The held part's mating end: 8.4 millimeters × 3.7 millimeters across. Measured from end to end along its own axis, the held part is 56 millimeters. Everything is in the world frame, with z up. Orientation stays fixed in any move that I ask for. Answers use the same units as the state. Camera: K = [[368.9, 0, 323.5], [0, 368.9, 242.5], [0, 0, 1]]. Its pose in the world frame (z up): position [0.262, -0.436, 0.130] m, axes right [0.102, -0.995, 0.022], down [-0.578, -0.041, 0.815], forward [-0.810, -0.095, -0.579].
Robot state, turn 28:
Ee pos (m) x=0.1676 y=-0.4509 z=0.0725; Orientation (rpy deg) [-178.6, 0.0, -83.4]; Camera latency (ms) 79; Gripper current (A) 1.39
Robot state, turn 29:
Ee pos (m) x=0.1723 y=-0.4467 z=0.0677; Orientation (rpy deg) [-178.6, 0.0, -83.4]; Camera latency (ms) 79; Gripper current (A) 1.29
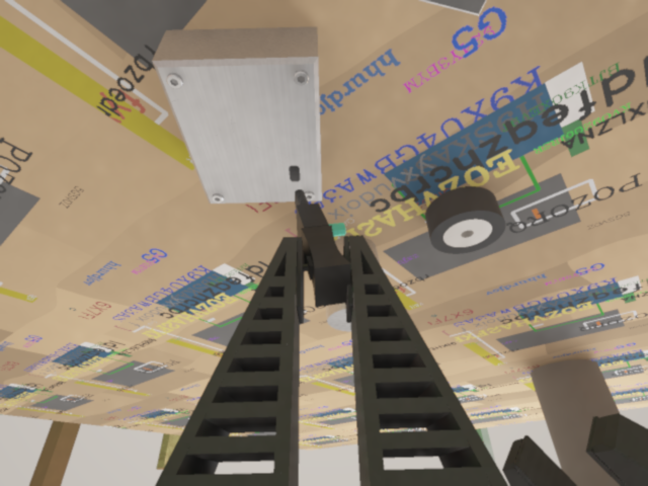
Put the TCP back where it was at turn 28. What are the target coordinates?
x=0.1676 y=-0.4509 z=0.0725
